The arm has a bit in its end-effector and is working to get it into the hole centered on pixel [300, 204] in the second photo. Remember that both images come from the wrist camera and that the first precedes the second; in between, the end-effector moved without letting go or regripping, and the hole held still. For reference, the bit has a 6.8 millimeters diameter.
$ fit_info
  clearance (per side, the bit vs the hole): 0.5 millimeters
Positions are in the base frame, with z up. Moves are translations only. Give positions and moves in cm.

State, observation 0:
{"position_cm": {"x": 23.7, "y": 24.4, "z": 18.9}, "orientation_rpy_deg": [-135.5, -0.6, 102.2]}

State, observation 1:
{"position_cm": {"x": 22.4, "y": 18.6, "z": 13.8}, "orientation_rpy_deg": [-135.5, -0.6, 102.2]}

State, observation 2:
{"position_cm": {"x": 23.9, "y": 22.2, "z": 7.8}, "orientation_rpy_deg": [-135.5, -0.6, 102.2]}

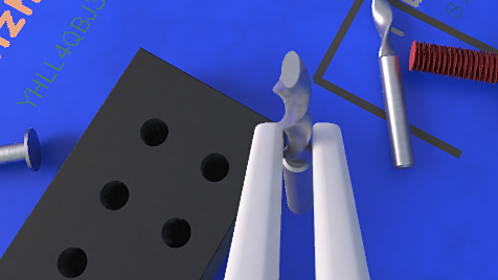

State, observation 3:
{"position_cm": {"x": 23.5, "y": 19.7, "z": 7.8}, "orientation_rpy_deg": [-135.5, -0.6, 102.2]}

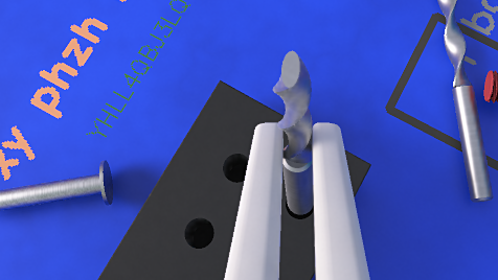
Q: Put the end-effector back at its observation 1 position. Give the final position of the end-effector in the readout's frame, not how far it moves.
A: {"x": 22.4, "y": 18.6, "z": 13.8}

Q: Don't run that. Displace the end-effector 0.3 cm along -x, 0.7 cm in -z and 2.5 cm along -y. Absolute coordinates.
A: {"x": 23.2, "y": 17.2, "z": 7.1}

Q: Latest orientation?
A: [-135.5, -0.6, 102.2]
